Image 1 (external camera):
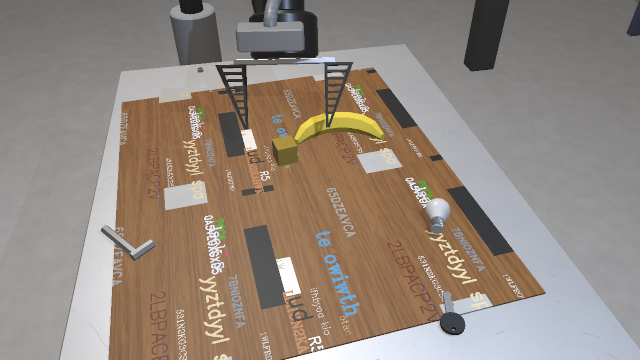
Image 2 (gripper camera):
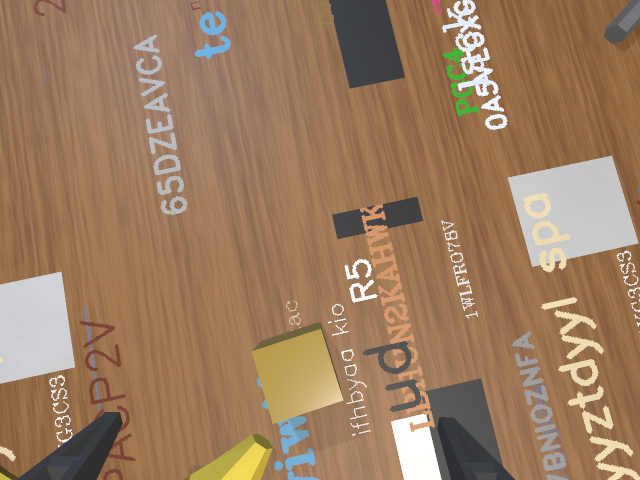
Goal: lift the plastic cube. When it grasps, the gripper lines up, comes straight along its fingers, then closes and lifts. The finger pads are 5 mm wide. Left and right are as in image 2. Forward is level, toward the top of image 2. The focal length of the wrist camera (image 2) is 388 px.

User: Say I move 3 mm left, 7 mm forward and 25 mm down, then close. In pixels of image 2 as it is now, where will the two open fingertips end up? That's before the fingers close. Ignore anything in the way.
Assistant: (146, 376) and (408, 381)

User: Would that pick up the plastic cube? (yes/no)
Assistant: yes
